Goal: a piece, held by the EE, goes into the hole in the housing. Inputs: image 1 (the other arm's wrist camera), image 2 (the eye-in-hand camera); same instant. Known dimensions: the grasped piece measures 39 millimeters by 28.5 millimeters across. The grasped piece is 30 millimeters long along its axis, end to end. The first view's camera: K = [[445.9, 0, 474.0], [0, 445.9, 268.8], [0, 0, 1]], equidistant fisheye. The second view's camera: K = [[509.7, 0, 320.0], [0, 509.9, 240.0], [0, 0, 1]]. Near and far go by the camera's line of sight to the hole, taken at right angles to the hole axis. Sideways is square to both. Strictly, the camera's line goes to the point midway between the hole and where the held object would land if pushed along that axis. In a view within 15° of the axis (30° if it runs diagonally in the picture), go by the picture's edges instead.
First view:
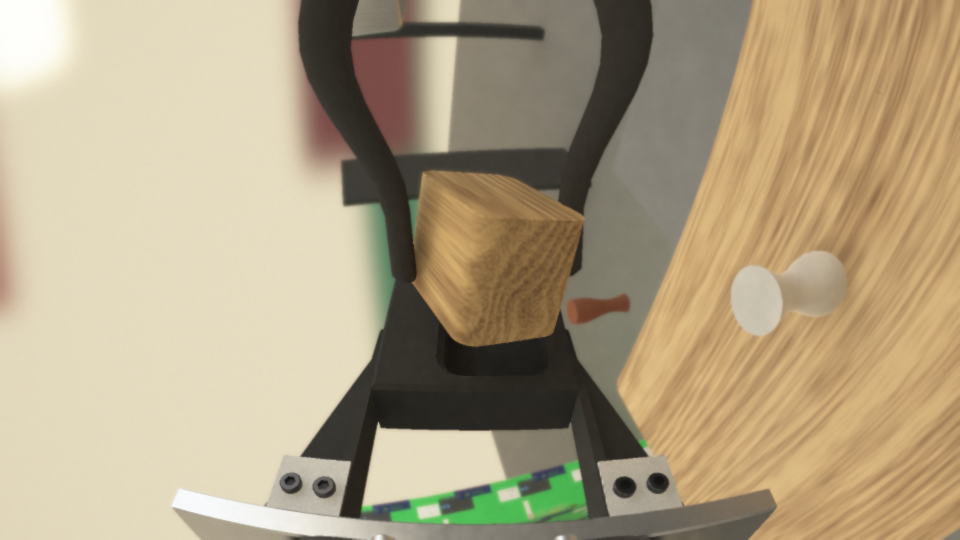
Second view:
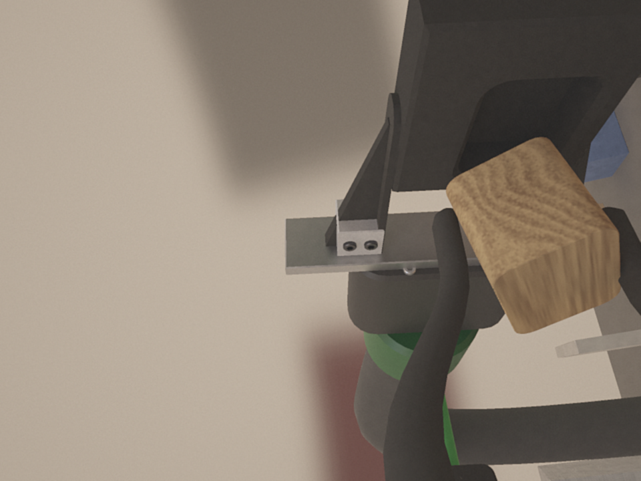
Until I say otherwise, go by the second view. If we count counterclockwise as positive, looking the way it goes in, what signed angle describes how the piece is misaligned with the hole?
25°

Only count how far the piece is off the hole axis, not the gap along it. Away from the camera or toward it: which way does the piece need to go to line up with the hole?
toward

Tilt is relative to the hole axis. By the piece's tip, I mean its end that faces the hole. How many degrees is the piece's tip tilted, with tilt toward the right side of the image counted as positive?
-13°

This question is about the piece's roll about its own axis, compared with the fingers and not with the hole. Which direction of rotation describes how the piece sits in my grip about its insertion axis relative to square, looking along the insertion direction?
Counterclockwise

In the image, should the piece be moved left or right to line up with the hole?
Right

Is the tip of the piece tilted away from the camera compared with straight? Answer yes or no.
yes

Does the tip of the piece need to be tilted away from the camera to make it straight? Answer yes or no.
no

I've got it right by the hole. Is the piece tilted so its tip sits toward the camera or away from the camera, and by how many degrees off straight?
Tip away from the camera, 6°
